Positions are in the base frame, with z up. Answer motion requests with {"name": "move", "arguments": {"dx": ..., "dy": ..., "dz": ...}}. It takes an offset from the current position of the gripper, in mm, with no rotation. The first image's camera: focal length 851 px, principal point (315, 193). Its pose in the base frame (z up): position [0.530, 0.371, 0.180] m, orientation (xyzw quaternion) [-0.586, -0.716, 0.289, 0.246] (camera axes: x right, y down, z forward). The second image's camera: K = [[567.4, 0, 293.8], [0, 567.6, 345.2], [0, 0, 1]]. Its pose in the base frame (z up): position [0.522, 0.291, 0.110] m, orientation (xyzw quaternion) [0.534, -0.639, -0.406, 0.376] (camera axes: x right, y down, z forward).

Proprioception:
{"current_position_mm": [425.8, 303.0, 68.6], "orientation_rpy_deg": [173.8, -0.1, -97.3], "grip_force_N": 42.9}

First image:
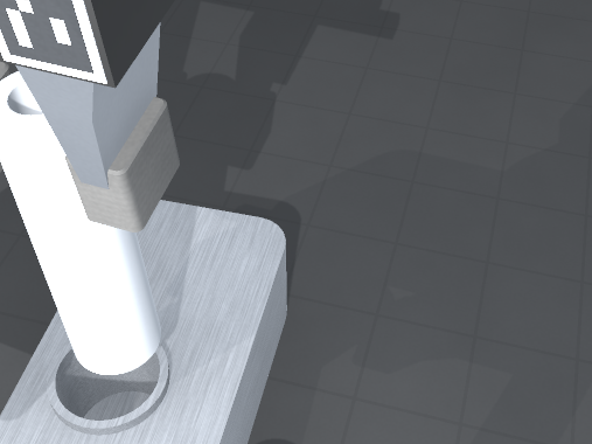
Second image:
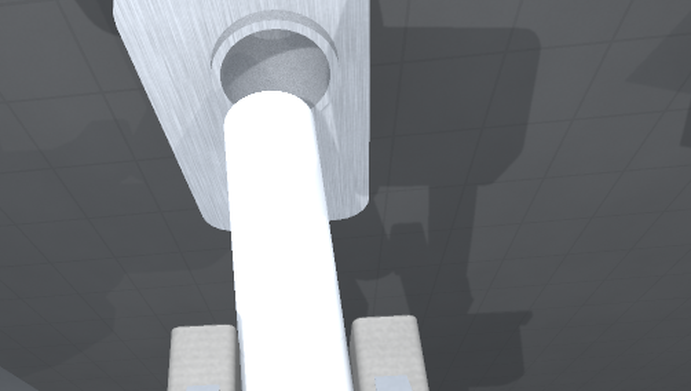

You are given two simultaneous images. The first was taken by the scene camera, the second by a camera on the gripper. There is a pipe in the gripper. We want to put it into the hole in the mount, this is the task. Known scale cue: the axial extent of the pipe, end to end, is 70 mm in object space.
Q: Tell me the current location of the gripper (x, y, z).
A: [425.8, 303.0, 68.6]
